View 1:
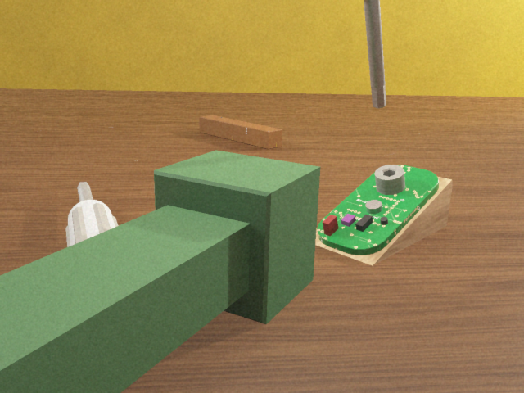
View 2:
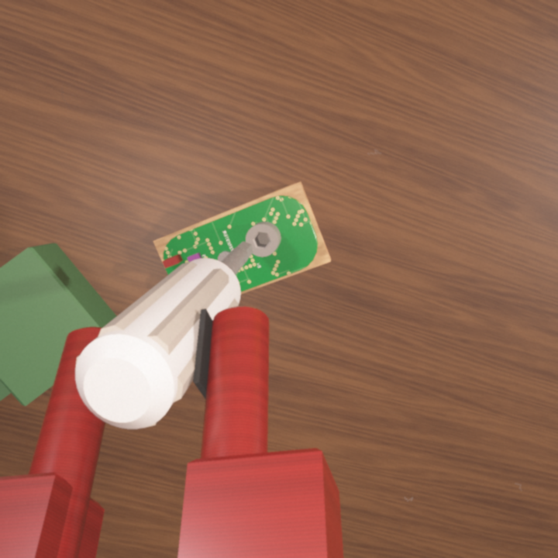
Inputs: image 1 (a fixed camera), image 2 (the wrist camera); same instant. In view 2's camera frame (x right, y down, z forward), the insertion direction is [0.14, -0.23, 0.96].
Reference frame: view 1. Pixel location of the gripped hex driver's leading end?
(379, 105)
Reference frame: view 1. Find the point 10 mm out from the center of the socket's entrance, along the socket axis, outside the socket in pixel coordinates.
(387, 153)
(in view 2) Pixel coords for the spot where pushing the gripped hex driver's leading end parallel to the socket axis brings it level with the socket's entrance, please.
(261, 234)
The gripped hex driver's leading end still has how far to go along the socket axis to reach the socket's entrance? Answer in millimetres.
33 mm
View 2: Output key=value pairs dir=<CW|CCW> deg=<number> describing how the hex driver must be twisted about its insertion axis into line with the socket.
dir=CCW deg=12
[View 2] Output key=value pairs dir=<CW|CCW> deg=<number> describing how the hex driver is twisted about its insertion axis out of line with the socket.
dir=CW deg=12
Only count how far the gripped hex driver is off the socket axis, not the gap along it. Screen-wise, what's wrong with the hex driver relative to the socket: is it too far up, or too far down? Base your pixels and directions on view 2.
It's too far up on the screen.
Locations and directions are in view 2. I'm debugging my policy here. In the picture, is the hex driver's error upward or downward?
Upward
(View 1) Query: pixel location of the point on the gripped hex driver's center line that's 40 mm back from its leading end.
(372, 13)
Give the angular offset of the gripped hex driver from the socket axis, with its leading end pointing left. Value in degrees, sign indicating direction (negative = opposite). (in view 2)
0
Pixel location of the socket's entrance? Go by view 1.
(389, 172)
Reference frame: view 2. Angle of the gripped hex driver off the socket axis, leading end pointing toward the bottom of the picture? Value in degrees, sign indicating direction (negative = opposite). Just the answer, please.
-3
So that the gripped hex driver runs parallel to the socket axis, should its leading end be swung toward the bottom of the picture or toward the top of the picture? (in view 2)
down
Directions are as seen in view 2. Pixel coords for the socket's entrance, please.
(261, 240)
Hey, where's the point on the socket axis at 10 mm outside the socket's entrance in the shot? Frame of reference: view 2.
(257, 244)
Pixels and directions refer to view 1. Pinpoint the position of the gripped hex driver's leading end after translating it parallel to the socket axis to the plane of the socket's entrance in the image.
(385, 170)
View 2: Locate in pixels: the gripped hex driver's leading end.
(245, 249)
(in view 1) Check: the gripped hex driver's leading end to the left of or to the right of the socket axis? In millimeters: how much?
left, 1 mm
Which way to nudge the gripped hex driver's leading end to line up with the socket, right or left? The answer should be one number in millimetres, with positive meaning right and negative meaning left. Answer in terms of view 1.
1
